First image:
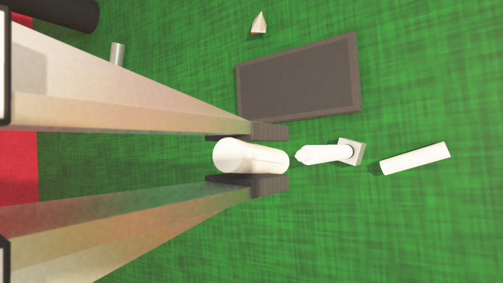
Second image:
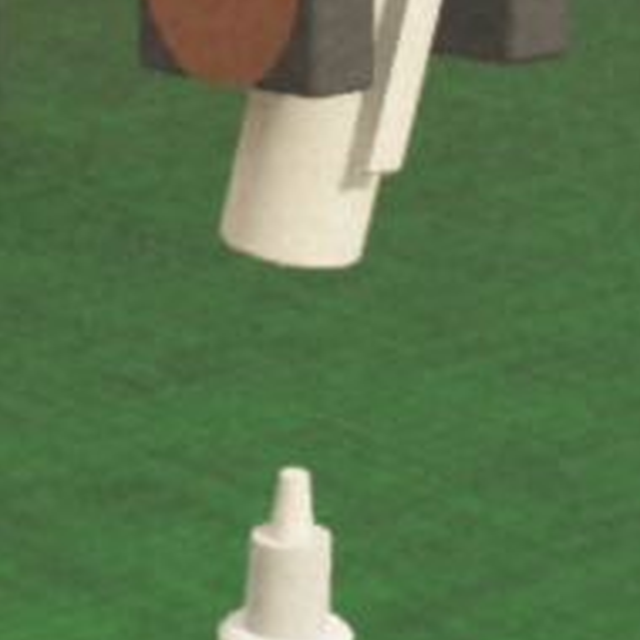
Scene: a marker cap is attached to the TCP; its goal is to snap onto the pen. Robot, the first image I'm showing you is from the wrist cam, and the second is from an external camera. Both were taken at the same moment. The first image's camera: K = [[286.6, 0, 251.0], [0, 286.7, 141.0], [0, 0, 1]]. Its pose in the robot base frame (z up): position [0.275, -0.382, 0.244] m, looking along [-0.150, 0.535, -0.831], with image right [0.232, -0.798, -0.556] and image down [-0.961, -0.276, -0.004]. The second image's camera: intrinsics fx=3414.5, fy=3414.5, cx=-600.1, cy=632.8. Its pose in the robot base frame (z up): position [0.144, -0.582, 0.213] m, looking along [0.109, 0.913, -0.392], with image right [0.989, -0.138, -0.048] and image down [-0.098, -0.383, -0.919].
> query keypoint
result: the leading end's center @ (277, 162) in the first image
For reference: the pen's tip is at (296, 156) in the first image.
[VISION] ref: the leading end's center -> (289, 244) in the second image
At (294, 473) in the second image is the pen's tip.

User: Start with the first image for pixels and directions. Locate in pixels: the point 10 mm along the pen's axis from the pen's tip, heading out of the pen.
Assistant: (288, 156)
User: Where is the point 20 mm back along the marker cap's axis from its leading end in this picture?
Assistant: (258, 159)
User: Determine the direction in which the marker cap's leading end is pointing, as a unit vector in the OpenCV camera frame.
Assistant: [0.46, 0.12, 0.88]
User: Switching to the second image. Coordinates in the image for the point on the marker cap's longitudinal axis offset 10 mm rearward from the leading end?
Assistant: (315, 127)
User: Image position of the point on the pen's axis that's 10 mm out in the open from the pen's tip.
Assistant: (301, 360)
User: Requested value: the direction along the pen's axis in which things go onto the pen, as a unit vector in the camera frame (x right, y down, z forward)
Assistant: [0.05, 0.92, 0.39]
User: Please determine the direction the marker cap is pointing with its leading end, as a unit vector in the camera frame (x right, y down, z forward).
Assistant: [-0.10, 0.89, 0.44]
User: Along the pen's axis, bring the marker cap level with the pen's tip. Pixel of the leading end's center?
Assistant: (275, 477)
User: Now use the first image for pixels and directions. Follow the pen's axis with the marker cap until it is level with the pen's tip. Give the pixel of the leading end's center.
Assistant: (296, 159)
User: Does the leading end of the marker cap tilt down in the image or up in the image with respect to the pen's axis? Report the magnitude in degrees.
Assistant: 5.6 degrees down
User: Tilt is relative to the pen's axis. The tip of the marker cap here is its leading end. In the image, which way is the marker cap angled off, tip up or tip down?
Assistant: Tip down
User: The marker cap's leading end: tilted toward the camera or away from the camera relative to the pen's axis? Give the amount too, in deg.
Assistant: 7.3 degrees away
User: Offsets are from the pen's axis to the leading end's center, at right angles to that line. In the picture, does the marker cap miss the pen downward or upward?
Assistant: It misses downward in the picture.
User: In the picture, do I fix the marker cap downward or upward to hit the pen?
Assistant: Fix it upward in the picture.
